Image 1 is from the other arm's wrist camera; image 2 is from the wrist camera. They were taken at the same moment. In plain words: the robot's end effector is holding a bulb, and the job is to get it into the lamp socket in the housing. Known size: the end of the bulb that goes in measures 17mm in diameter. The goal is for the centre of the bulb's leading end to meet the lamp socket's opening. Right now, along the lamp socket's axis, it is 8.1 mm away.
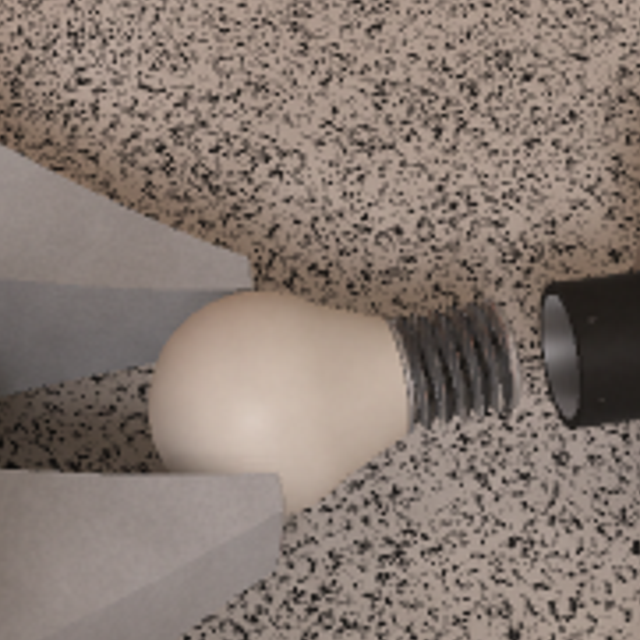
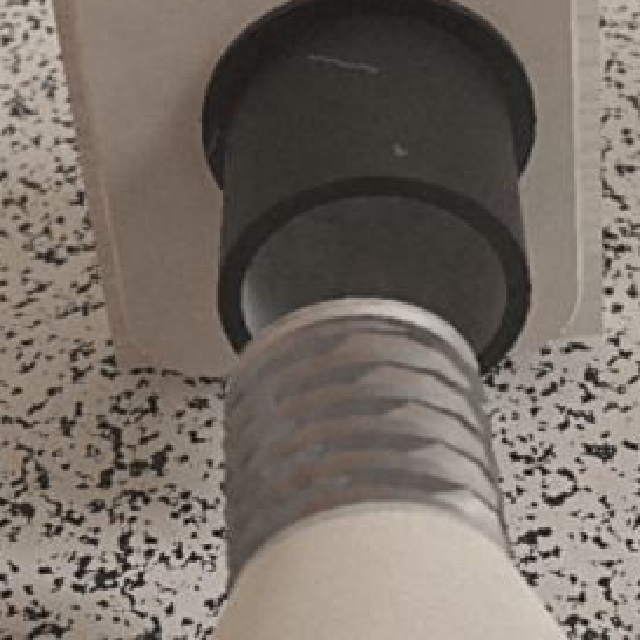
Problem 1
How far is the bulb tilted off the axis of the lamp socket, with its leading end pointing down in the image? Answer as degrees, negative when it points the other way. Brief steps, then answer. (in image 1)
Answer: Leading end at x=504, y=353
50 mm back along its center line: x=166, y=422
If it were straight, that would be at x=162, y=400
The difference has a component of 22.8 px down in the image
At about 7.25 px/mm, that's 22.8 / 7.25 = 3.1 mm
Its tail end leans asin(3.1 / 50) = 4° that way, so its leading end points up in the image
Answer: -4

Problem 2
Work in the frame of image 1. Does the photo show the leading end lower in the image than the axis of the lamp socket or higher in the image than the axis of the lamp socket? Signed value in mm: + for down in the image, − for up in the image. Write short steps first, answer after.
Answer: Leading end at x=504, y=353, lamp socket at x=560, y=355
Gap along the axis ≈ 8.1 mm
Pushed straight in, it lands at x=557, y=346
Its miss has a component of 10.0 px up in the image
Scale that way ≈ 6.97 px/mm
Offset = 10.0 / 6.97 = 1.4 mm
Answer: -1.4

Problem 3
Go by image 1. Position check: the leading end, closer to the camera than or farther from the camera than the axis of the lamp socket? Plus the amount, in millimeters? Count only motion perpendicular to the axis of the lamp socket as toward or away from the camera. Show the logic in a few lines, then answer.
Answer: Image 1: leading end at x=504, y=353, lamp socket at x=560, y=355
Image 2: leading end at x=352, y=386, lamp socket at x=374, y=298
Let g be the gap along the axis, d the offset away from image 1's camera, and s the offset downward in image 1
s ≈ -1.4 mm
In image 1 it looks 8.0 mm out along the axis: 0.96 g + 0.27 d = 8.0
In image 2 it looks -1.6 mm across the axis (right is positive): -0.56 d + 0.83 s = -1.6
Solving: g = 8.1 mm, d = 0.8 mm
Answer: Farther, 0.8 mm

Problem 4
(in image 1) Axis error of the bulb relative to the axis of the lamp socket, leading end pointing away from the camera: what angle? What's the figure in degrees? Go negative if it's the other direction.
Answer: 1

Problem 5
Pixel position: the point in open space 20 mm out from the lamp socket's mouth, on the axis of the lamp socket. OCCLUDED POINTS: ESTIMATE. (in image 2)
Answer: x=382, y=538

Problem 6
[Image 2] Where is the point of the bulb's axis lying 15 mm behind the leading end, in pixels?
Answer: x=371, y=583

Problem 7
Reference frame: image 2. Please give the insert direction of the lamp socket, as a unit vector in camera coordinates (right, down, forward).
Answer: [-0.04, -0.49, 0.87]

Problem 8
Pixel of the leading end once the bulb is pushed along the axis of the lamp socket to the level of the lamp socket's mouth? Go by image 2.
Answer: x=350, y=298

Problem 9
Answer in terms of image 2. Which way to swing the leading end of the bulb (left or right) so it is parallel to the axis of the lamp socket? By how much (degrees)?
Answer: Right, 3°
